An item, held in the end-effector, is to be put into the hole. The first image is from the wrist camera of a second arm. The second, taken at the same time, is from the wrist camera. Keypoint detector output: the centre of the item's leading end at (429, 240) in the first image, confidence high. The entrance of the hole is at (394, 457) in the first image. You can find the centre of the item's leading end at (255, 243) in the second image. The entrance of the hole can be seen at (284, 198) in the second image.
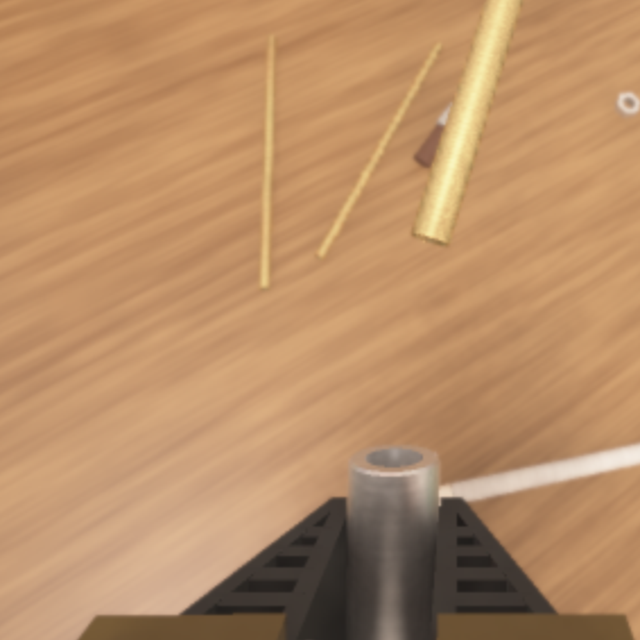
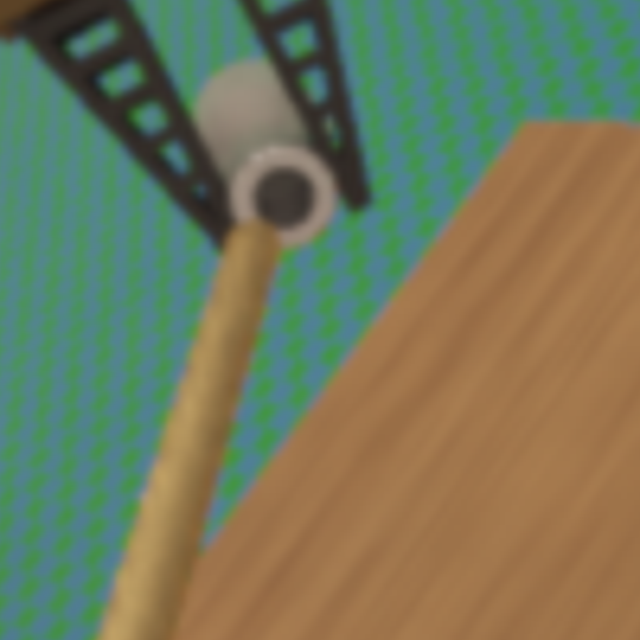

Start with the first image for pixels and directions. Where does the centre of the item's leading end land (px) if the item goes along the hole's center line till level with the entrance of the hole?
(427, 459)

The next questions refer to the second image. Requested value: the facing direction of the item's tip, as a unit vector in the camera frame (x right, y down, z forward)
[0.23, -0.41, 0.88]

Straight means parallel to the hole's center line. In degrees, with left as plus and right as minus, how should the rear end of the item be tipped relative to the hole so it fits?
-9°

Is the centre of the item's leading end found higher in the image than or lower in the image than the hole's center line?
lower

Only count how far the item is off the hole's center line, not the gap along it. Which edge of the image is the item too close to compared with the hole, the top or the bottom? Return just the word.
bottom

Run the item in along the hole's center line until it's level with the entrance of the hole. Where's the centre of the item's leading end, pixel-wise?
(247, 209)

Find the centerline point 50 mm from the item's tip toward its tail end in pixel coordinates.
(179, 494)

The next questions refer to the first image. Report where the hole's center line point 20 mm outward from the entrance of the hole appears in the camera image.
(396, 306)

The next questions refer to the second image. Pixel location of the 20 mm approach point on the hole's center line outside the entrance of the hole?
(292, 220)

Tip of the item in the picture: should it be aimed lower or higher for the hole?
lower

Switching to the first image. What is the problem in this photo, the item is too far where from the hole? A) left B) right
B

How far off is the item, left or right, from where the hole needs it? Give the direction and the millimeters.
4.5 mm right
